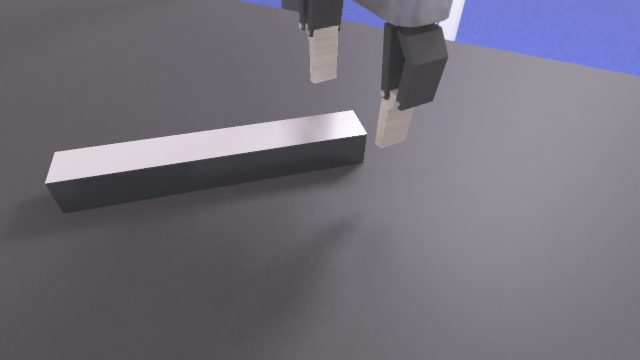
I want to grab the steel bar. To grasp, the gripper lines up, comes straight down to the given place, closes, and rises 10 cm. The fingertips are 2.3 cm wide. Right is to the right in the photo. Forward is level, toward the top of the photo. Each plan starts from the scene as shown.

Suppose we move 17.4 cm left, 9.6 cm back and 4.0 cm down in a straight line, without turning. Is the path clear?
No.

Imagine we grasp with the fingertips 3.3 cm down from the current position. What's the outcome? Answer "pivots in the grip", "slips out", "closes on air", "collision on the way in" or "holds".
pivots in the grip
